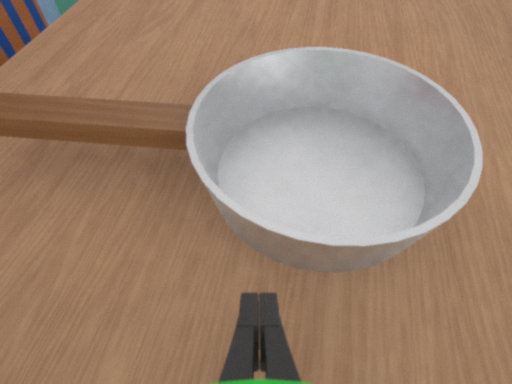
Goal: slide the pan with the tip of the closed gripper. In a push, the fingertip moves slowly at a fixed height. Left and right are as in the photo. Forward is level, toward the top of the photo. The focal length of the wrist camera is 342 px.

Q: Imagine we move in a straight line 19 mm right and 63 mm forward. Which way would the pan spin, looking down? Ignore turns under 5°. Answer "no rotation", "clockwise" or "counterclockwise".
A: no rotation

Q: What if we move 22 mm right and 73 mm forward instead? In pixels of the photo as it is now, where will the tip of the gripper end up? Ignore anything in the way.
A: (301, 169)

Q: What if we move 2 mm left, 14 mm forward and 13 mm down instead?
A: (254, 290)
